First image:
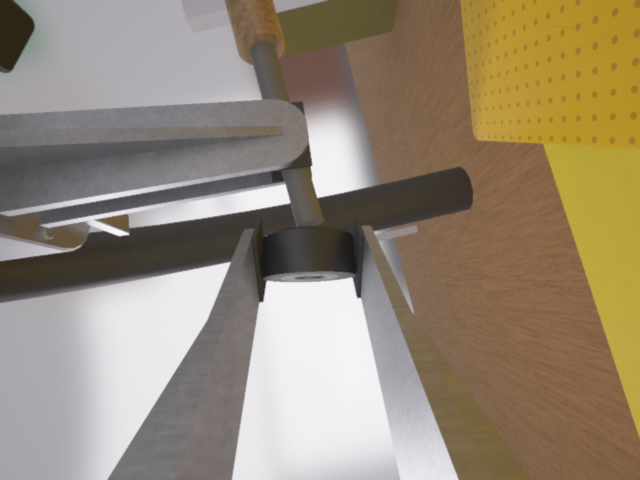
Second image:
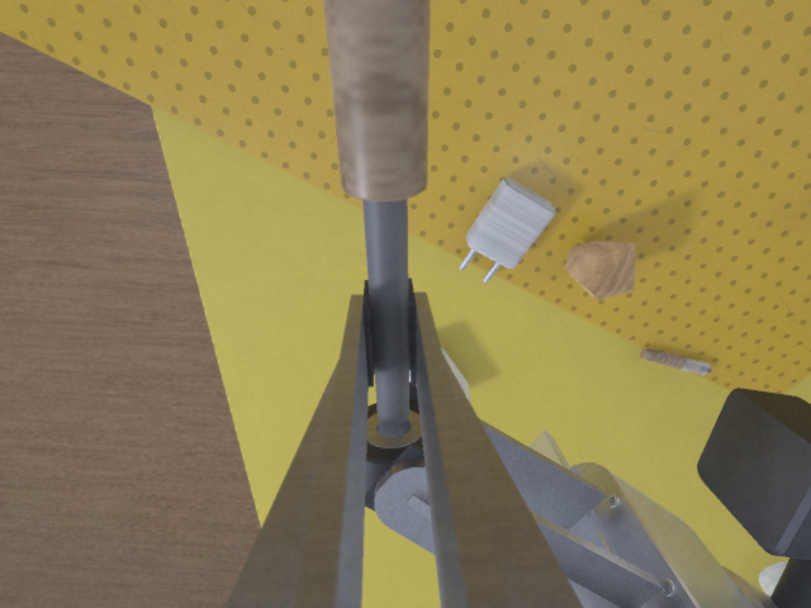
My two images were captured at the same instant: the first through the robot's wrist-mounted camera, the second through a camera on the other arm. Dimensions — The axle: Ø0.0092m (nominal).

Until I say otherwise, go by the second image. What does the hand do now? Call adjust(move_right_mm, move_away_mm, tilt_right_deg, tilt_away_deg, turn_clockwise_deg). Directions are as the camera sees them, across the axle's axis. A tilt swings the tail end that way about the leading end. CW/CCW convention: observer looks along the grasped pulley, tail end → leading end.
adjust(0.1, 1.7, -2, 13, 0)

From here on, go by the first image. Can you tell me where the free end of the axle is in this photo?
(310, 224)

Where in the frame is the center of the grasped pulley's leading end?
(308, 237)

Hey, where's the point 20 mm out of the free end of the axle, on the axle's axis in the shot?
(326, 283)

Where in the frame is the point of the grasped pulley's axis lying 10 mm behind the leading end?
(309, 267)

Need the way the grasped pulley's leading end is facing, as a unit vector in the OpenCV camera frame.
[-0.05, -0.98, 0.22]

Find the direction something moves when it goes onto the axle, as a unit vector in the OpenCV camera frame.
[-0.27, -0.95, 0.16]

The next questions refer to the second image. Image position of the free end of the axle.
(393, 412)

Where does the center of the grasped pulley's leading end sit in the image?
(393, 426)

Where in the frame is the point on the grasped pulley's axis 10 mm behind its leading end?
(396, 454)

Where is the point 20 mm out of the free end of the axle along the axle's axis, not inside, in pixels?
(395, 456)

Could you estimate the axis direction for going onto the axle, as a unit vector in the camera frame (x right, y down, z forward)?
[0.00, -0.82, -0.57]

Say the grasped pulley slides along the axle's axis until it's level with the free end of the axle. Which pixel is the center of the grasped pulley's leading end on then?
(393, 417)

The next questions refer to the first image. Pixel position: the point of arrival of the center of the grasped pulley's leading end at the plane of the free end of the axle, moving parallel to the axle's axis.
(305, 225)
